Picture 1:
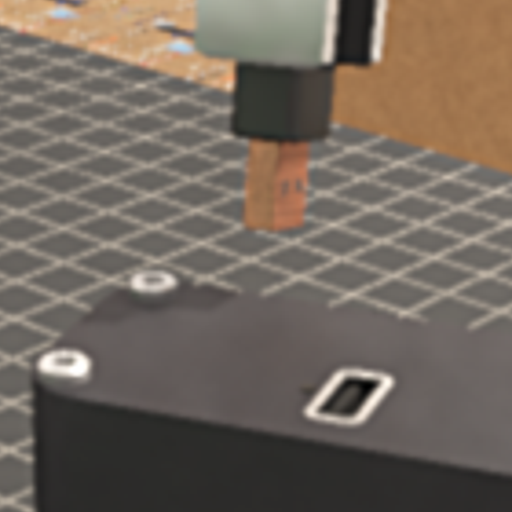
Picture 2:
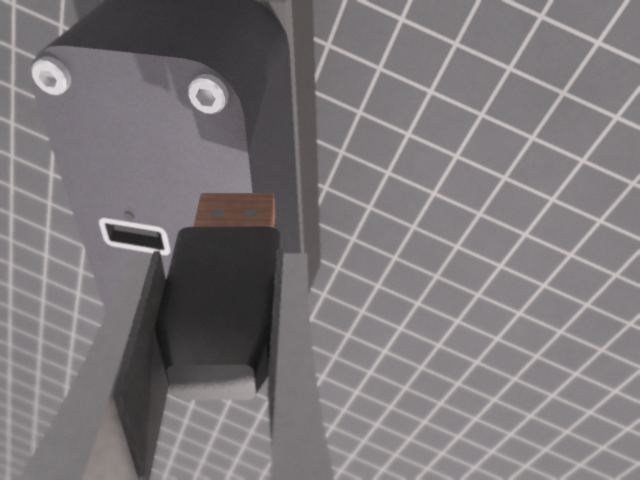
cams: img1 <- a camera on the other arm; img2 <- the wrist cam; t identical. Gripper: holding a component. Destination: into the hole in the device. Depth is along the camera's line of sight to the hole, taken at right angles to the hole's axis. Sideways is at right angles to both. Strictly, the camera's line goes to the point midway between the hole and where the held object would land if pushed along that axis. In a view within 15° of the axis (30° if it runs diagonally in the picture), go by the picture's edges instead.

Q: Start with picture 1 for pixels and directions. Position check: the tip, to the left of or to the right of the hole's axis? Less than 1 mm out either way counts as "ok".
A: left
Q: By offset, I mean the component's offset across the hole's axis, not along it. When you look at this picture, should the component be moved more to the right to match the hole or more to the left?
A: right
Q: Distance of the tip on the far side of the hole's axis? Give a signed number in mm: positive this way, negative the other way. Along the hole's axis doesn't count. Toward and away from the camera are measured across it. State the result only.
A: +33
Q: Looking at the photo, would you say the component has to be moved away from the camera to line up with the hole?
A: No
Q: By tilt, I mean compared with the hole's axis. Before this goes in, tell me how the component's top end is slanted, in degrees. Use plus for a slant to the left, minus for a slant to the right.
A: -3°
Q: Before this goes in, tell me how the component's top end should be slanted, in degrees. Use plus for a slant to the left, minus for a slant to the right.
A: +3°
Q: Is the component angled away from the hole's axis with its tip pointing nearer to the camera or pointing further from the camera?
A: nearer
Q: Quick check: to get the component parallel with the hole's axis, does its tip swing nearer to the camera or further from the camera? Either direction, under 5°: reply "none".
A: further
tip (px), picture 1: (272, 227)
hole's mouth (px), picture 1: (349, 396)
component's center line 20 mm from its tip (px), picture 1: (285, 78)
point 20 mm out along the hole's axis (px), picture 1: (354, 247)
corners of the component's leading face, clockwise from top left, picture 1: (241, 228), (272, 222), (303, 225), (273, 232)
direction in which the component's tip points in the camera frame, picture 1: [-0.08, 0.99, 0.15]
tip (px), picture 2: (238, 203)
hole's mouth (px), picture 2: (134, 236)
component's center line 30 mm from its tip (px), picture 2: (218, 338)
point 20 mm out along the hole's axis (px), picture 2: (84, 306)
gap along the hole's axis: 9 mm
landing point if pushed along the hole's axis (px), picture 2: (256, 171)
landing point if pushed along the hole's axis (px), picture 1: (271, 291)
